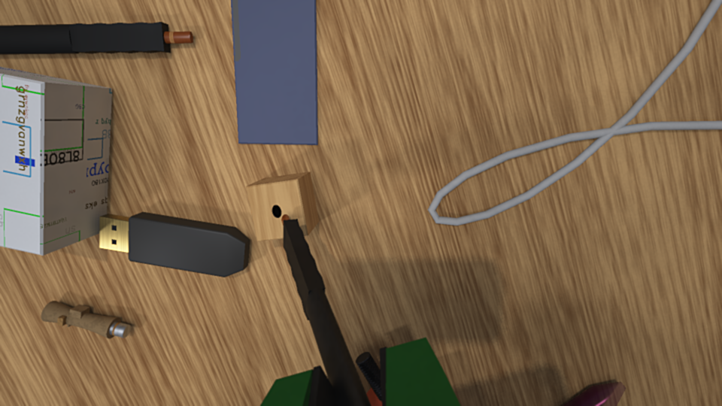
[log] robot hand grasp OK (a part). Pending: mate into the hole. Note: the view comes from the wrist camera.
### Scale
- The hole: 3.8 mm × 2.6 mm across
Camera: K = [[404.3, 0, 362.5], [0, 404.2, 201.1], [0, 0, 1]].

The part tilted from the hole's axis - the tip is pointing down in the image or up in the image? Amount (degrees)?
Up, 14°

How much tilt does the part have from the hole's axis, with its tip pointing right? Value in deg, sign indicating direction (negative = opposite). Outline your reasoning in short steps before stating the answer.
Tip at (285, 219)
50 mm back along its center line: (327, 335)
If it were straight, that would be at (208, 288)
The difference has a component of 105.9 px right
At about 5.12 px/mm, that's 105.9 / 5.12 = 20.7 mm
Its rear end leans asin(20.7 / 50) = 24° that way, so its tip points left
Final answer: -24

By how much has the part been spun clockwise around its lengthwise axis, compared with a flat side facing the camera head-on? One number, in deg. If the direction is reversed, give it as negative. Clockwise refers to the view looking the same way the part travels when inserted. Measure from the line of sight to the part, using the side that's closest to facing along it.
17

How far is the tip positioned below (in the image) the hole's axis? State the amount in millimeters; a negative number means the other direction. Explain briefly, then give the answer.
Tip at (285, 219), hole at (276, 211)
Gap along the axis ≈ 2.2 mm
Pushed straight in, it lands at (287, 217)
Its miss has a component of 5.8 px down in the image
Scale that way ≈ 3.15 px/mm
Offset = 5.8 / 3.15 = 1.8 mm
Final answer: 1.8

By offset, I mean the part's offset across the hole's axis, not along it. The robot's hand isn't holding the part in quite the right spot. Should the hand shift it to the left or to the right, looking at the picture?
It should shift it to the left.

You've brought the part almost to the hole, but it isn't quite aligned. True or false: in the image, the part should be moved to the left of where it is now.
True

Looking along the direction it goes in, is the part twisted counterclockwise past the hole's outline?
No.

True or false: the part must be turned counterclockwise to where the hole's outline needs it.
True

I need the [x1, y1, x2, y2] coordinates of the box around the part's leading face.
[281, 213, 289, 224]

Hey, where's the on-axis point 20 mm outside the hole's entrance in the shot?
(253, 229)
